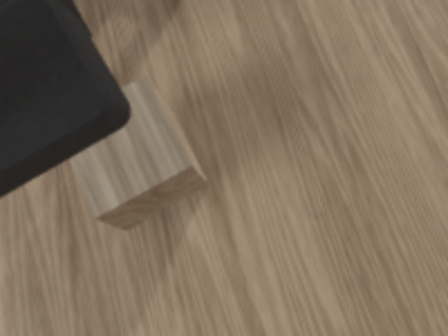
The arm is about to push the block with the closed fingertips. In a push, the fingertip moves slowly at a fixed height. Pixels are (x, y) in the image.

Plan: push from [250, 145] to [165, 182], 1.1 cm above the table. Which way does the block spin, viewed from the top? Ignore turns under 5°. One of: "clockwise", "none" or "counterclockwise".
clockwise

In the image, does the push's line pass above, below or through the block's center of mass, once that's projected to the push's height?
Below it

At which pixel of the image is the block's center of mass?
[136, 155]

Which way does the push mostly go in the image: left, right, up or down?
left
